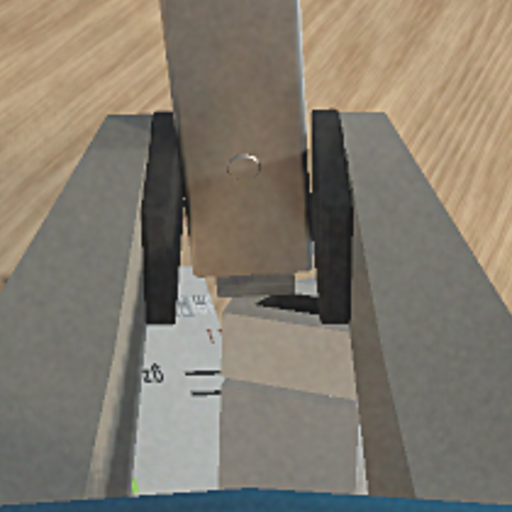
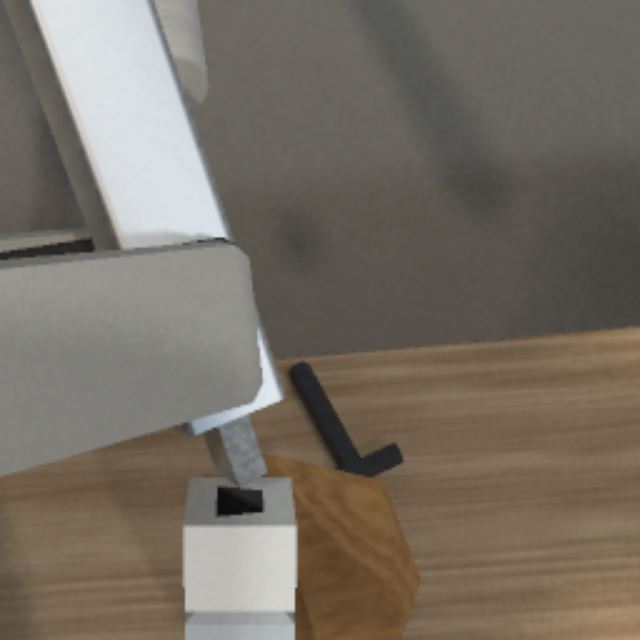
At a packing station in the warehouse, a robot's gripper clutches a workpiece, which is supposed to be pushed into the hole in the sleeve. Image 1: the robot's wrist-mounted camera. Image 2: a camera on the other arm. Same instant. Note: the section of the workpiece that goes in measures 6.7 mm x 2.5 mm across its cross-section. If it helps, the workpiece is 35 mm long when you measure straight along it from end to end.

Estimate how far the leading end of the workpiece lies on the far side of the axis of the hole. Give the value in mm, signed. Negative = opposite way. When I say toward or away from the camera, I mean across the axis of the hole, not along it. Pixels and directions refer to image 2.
4.2

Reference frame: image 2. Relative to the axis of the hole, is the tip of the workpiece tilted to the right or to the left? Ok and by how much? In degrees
right, 19°

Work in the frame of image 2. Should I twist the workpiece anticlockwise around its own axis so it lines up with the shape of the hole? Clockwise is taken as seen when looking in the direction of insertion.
no
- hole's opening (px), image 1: (302, 303)
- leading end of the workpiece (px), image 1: (256, 286)
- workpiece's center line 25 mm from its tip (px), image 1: (235, 48)
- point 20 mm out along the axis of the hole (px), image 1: (312, 80)
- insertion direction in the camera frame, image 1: [-0.02, 0.95, 0.30]
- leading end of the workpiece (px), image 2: (243, 473)
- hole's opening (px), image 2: (240, 500)
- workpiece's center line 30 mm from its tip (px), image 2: (93, 51)
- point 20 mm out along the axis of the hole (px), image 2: (240, 204)
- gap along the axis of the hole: 0.8 mm
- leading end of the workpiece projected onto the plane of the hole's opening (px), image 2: (243, 484)
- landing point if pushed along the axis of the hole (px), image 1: (256, 294)

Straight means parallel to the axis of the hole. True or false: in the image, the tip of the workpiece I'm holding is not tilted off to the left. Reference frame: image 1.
True

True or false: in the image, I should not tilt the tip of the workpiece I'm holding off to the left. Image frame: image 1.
False
